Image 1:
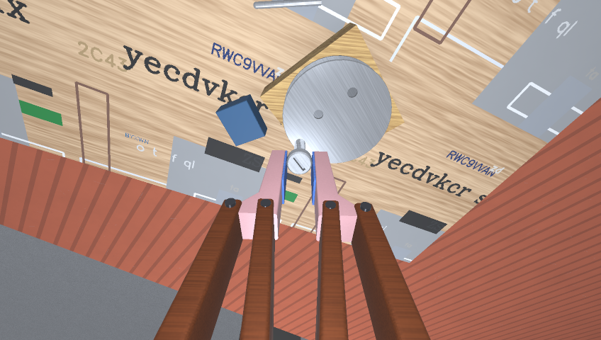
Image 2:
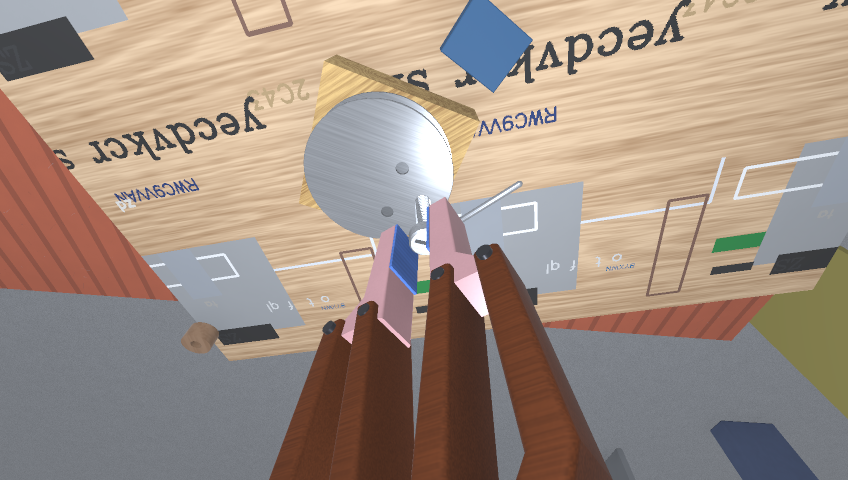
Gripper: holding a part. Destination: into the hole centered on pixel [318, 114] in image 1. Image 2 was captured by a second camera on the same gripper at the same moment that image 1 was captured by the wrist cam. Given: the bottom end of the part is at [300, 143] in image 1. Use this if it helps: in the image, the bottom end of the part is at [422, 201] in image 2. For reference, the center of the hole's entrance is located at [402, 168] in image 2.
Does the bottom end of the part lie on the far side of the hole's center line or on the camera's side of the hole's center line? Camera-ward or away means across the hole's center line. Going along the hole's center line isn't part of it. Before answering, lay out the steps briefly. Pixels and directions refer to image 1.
Image 1: tip at [300, 143], hole at [318, 114]
Image 2: tip at [422, 201], hole at [402, 168]
Let g be the gap along the axis, d the offset away from image 1's camera, and s the offset to the right in image 1
s ≈ -16.1 mm
In image 1 it looks 18.2 mm out along the axis: 0.37 g + 0.92 d + 0.09 s = 18.2
In image 2 it looks 14.2 mm out along the axis: 0.39 g - 0.59 d + 0.7 s = 14.2
Solving: g = 60.7 mm, d = -3.1 mm
Answer: camera's side
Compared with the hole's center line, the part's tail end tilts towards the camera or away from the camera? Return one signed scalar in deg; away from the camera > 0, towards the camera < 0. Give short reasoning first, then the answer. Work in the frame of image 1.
If it were straight, the part would be seen about 28° from end-on
It's seen about 21° from end-on
Its tail end leans 28 - 21 = 7° towards the camera, so its tip points away from the camera
Answer: -7
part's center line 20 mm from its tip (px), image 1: [299, 155]
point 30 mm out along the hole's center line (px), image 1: [320, 128]
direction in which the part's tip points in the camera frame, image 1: [0.01, -0.46, 0.89]
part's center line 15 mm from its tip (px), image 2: [424, 219]
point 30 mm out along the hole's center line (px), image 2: [399, 188]
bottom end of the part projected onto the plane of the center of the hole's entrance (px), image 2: [424, 157]
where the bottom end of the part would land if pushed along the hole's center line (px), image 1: [300, 112]
